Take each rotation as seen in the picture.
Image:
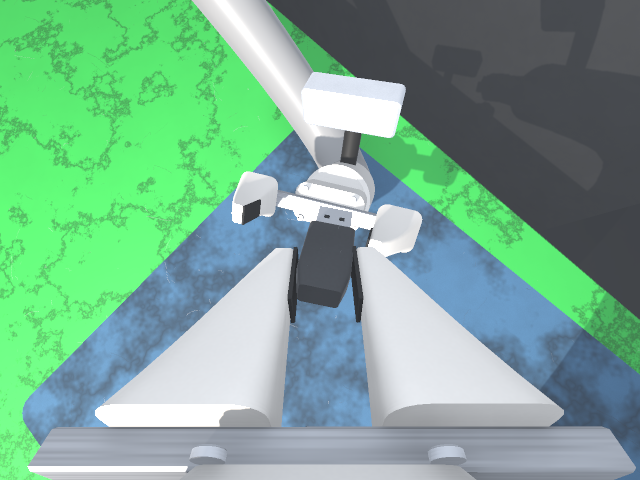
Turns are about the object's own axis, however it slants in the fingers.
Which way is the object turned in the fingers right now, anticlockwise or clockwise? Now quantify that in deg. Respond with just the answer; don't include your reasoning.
clockwise, 7.9°
